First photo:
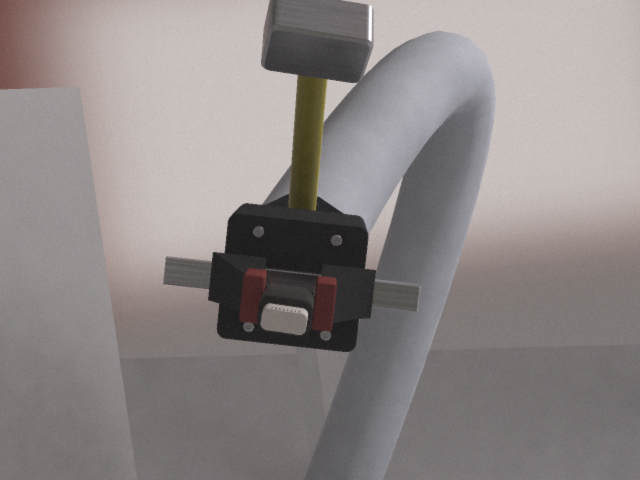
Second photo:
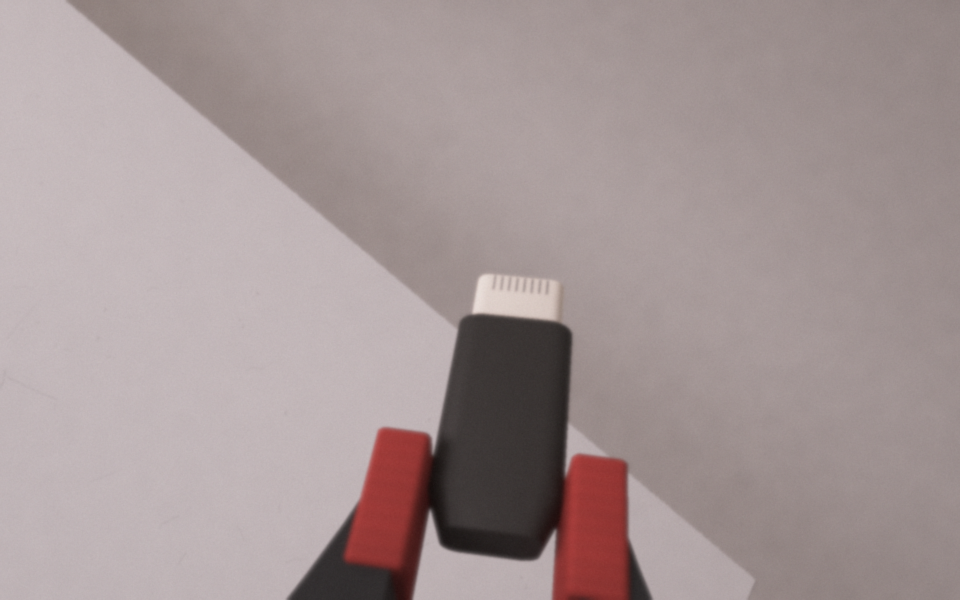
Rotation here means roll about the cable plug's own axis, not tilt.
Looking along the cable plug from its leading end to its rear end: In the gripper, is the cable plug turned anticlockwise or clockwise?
clockwise
